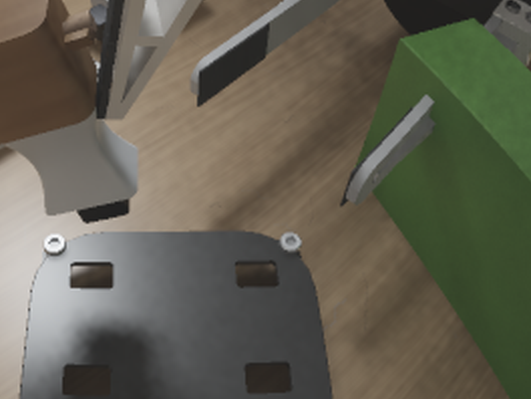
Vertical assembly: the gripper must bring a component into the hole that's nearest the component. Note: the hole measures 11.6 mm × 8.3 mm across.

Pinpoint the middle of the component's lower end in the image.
(107, 206)

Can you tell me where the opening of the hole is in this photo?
(91, 275)

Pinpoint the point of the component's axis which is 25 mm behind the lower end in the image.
(62, 132)

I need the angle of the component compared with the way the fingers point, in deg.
30

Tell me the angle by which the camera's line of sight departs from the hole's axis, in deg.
31

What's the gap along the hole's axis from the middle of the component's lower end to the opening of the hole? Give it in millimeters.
30.0 mm

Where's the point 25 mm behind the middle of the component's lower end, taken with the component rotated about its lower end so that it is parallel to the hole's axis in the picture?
(105, 129)

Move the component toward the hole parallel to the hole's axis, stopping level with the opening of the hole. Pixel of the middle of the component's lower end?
(108, 275)

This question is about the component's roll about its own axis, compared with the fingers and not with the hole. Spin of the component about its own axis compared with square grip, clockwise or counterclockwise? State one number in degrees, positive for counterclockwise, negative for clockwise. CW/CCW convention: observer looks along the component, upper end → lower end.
-8

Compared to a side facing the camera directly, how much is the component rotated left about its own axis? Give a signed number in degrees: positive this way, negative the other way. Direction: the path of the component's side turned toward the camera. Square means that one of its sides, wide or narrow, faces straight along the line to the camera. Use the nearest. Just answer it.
25

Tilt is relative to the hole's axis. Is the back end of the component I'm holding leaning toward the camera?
No.

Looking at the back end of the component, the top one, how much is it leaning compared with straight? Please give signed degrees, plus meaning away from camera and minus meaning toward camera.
+3°

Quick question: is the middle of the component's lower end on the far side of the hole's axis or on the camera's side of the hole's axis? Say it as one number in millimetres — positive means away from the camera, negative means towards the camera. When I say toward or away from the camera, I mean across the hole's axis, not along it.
-0.2

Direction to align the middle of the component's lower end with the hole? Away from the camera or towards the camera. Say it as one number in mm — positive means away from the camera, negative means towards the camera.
0.2
